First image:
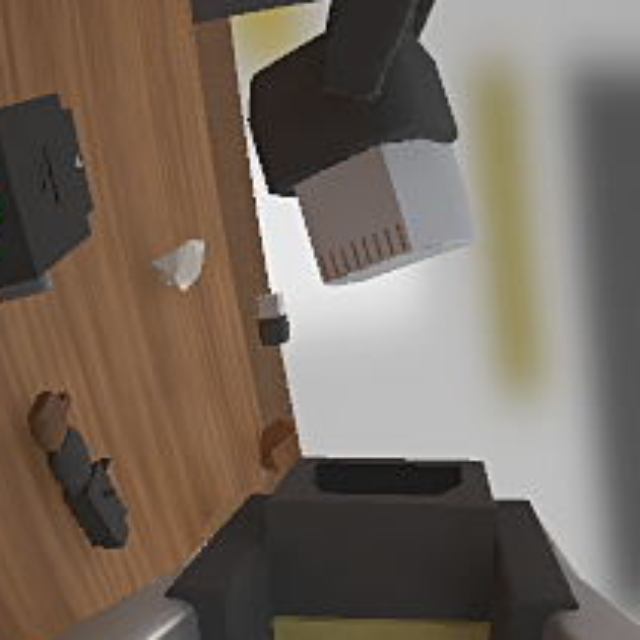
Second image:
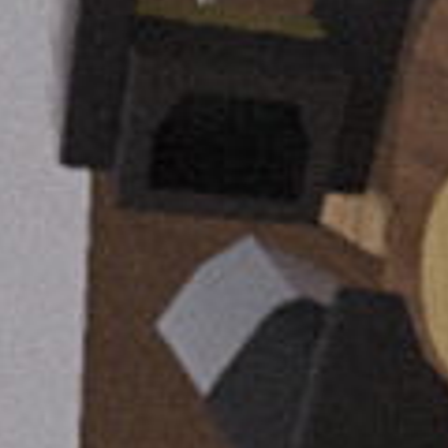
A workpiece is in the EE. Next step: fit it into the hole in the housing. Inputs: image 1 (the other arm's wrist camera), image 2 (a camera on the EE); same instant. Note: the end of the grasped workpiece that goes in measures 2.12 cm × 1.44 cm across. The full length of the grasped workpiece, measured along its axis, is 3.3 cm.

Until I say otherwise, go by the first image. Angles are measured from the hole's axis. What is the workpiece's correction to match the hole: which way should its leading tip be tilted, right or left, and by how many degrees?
Left, 17.6 degrees

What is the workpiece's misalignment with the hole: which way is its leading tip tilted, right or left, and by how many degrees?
Right, 17.6 degrees
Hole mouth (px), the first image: (385, 478)
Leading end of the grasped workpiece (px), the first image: (394, 265)
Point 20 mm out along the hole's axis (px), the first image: (386, 333)

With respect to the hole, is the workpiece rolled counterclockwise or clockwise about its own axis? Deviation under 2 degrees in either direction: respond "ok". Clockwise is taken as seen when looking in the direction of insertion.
Clockwise

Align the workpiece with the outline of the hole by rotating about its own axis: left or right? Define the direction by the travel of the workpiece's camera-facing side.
Right

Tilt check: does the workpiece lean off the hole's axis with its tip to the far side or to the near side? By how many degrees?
5.3 degrees to the near side
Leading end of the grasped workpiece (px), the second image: (255, 302)
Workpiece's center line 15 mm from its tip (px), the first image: (364, 166)
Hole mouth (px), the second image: (232, 147)
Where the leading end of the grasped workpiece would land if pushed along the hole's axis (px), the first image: (391, 465)
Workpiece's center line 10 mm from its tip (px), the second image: (294, 352)
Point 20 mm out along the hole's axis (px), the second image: (257, 216)

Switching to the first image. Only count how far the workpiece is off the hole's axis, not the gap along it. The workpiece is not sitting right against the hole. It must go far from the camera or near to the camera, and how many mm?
Near to the camera, by 6.7 mm.

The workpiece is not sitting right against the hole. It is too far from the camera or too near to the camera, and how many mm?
Too far from the camera, by 6.7 mm.
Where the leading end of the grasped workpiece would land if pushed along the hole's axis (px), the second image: (221, 191)
